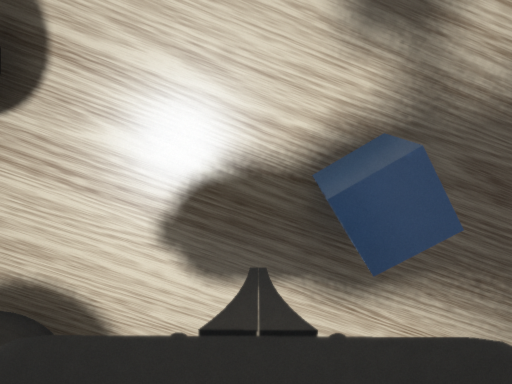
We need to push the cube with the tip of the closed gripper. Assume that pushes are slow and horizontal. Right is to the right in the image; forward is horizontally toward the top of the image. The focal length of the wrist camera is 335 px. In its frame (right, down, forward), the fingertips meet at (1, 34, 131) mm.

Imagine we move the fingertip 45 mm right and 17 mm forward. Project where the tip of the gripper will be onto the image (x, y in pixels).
(378, 240)

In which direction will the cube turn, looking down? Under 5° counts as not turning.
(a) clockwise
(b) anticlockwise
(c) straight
b

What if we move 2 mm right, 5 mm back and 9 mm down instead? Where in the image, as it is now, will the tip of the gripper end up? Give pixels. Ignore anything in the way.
(262, 277)

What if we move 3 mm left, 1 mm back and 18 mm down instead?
(251, 260)
